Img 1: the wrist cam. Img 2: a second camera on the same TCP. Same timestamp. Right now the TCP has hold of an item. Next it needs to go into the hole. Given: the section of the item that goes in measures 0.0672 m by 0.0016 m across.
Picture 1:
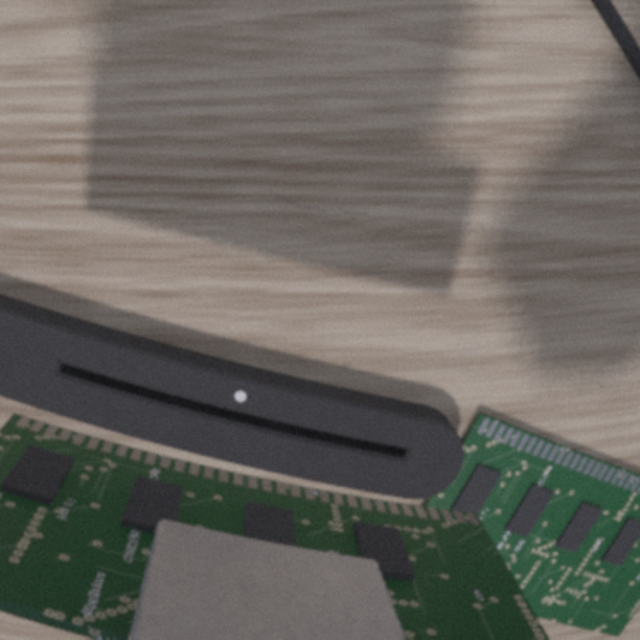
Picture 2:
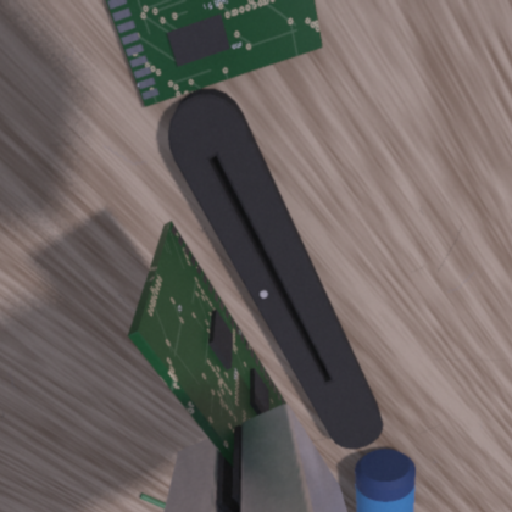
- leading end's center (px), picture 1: x=248, y=479
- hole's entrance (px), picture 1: x=234, y=417
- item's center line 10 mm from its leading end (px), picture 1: x=247, y=513
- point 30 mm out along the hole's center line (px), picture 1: x=229, y=489
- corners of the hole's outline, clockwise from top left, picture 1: x=64, y=364, x=404, y=449, x=401, y=458, x=62, y=374
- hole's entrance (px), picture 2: x=278, y=286
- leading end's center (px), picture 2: x=258, y=364
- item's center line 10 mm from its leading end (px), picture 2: x=259, y=391
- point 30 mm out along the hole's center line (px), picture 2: x=284, y=343
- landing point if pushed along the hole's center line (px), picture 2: x=257, y=291
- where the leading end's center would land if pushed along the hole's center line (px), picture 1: x=250, y=391
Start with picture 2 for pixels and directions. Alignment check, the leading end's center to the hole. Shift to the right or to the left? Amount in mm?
5.8 mm right
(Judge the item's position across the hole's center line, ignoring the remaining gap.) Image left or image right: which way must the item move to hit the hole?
Image right
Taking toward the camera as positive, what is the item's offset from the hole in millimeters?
-1.0 mm
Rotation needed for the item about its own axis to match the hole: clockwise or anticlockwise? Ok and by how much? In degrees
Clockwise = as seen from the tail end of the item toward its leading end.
1° clockwise
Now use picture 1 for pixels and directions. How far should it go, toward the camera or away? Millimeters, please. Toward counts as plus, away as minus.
-5.3 mm
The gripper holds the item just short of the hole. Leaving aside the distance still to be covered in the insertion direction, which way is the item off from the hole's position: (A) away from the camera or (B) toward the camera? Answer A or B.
B
